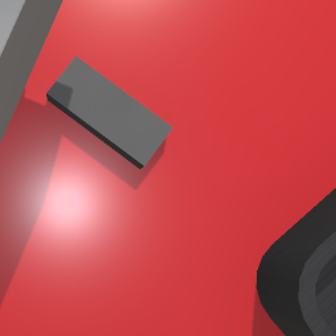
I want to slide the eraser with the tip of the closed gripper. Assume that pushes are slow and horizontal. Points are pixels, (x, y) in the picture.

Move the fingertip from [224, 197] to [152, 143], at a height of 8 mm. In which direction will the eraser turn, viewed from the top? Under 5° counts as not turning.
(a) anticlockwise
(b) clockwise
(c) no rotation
c
